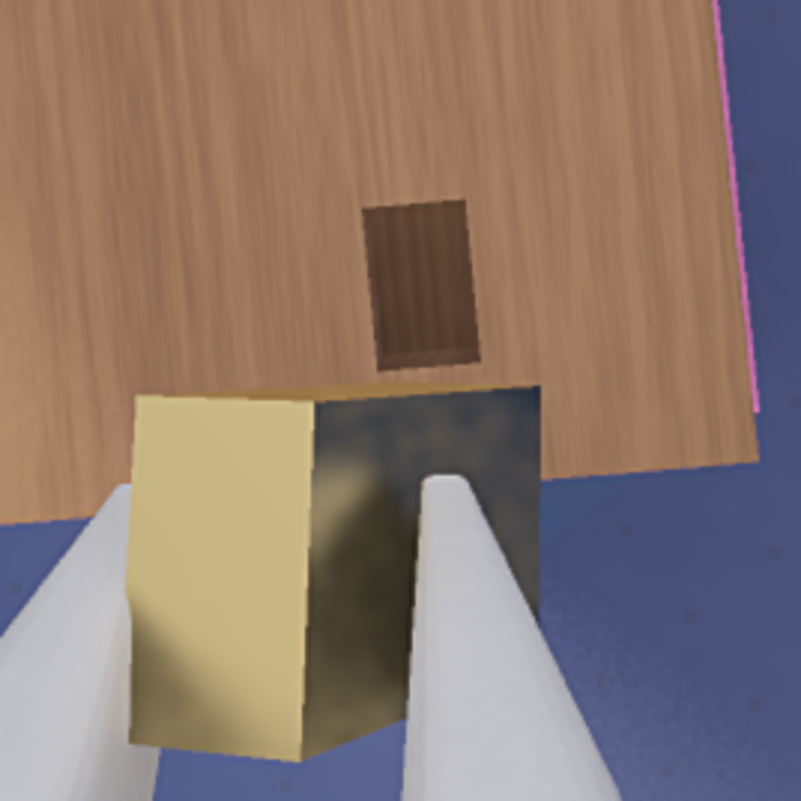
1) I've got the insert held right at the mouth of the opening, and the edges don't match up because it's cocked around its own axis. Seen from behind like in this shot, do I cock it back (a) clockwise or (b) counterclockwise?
b

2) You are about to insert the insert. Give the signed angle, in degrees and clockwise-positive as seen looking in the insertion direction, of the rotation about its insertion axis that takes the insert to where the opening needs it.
-3.2°

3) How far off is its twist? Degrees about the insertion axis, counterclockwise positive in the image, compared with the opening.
-3.2

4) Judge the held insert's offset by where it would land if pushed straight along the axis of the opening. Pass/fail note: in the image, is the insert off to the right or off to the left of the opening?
Off to the right

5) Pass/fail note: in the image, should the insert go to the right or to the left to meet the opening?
To the left

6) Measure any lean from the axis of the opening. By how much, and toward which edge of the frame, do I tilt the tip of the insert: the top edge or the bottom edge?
14.5° toward the top edge

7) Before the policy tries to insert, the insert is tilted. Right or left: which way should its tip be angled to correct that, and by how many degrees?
Left, 19.3 degrees

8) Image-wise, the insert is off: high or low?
High

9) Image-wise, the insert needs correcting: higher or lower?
Lower
